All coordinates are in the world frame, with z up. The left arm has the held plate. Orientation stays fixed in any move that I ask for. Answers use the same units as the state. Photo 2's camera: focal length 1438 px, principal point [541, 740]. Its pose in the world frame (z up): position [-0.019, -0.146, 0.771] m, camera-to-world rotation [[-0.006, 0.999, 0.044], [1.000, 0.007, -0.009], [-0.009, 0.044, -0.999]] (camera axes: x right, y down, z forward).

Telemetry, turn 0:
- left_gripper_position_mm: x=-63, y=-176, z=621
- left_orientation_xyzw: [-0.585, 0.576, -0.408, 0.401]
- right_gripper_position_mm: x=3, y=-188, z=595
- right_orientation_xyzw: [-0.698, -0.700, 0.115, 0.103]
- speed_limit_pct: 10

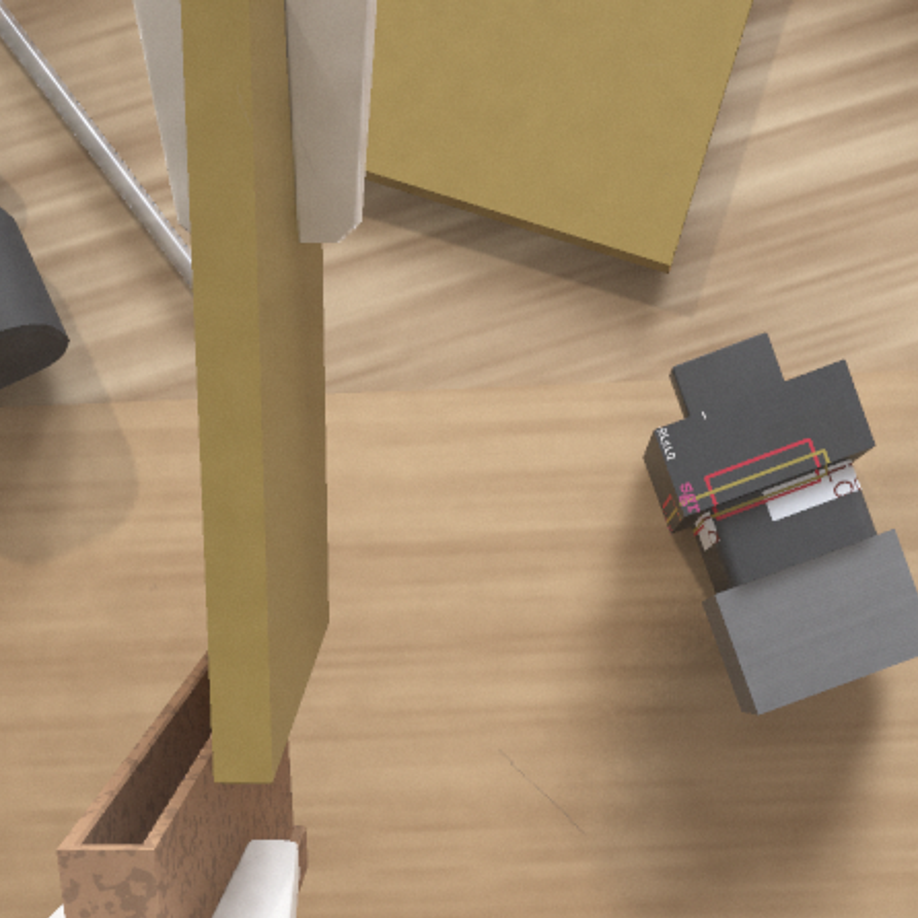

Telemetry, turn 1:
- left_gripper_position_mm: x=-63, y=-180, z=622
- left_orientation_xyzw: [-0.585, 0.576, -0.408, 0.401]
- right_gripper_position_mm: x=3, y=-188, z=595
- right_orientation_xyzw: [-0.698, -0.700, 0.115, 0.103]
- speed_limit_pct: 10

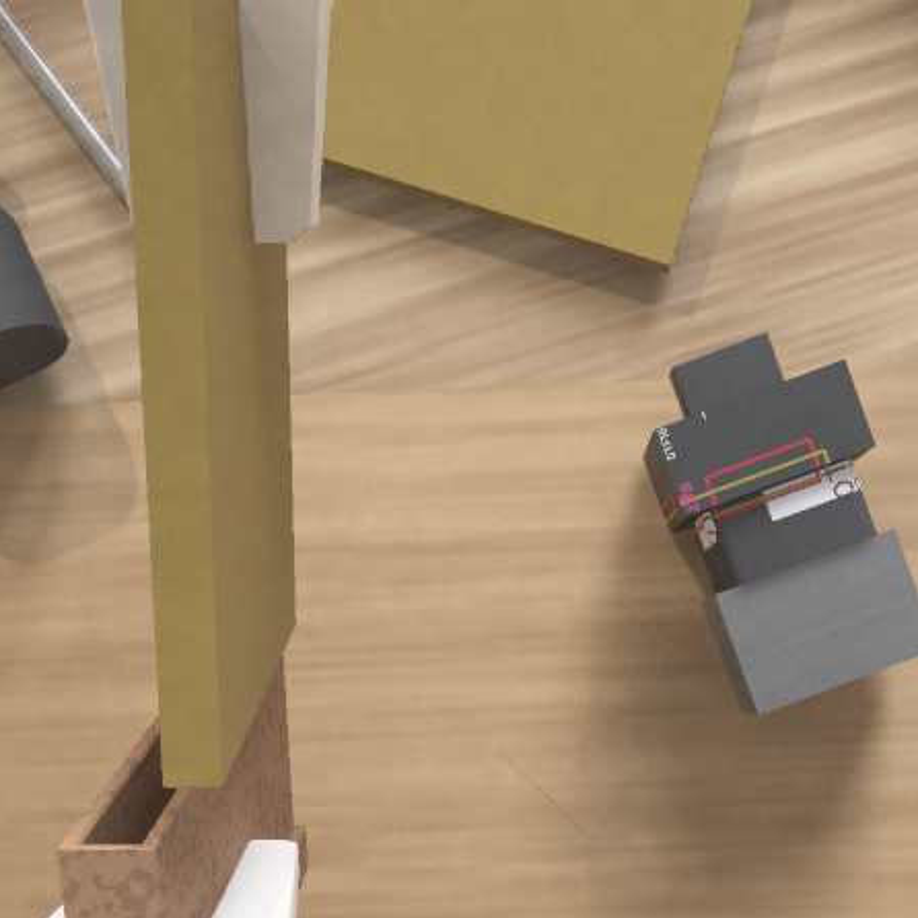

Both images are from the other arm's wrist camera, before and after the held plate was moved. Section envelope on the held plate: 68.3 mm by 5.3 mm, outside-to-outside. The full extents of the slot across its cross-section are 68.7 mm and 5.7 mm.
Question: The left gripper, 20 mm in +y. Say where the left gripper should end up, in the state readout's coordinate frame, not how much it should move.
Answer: x=-63, y=-160, z=622
